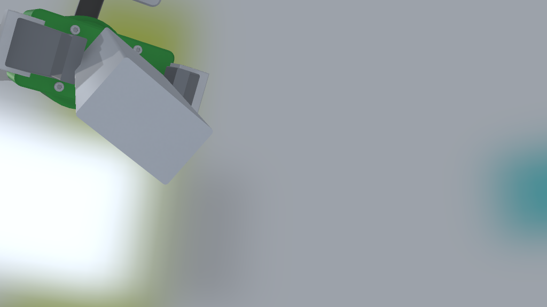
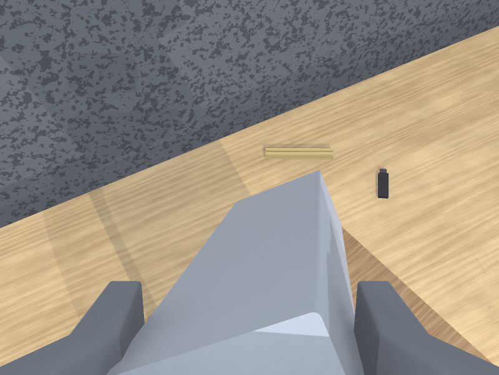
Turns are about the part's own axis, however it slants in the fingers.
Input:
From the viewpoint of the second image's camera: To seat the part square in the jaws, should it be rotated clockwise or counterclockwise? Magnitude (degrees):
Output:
23 deg clockwise
